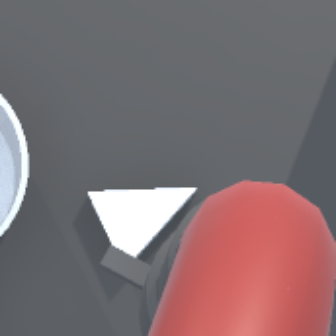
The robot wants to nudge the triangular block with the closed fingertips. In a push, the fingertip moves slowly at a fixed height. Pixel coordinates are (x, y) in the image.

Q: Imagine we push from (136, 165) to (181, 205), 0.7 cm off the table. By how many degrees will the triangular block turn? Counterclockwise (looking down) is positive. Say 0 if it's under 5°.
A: -21
